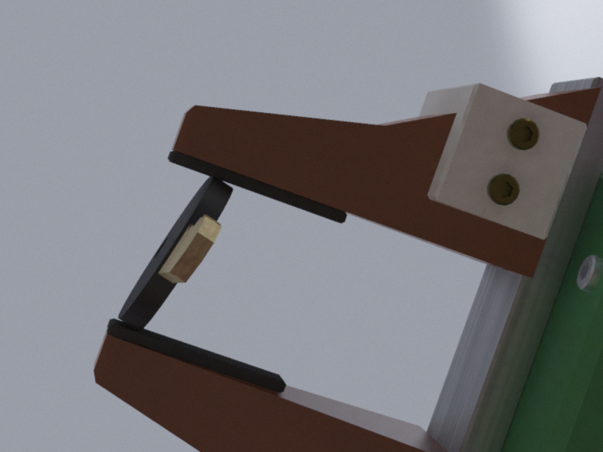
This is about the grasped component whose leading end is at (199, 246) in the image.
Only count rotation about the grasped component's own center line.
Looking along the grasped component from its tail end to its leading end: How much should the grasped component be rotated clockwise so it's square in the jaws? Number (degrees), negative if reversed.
14
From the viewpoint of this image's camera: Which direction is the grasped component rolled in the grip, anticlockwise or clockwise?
clockwise
